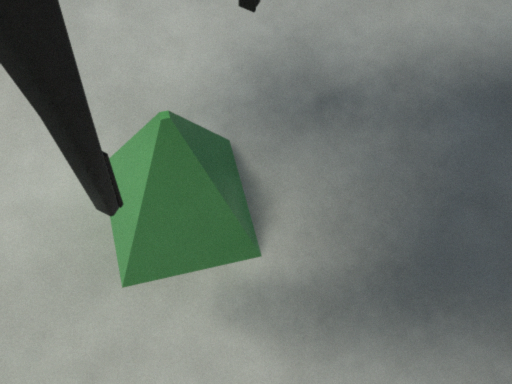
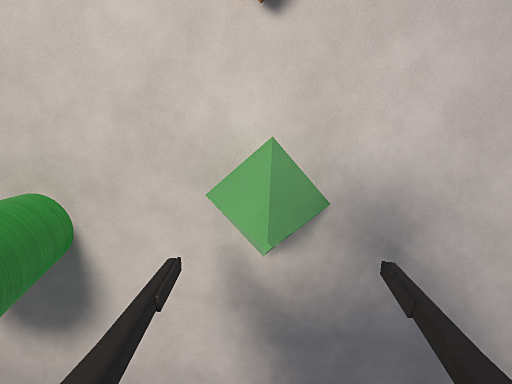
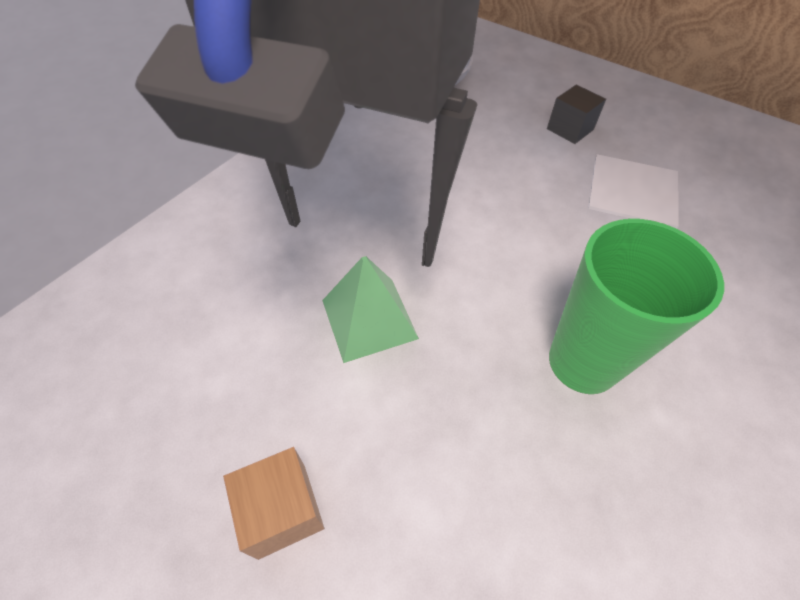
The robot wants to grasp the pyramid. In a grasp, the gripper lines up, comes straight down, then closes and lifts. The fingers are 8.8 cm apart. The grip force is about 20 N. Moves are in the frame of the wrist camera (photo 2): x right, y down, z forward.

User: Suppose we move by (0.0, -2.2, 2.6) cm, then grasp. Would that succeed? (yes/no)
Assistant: no
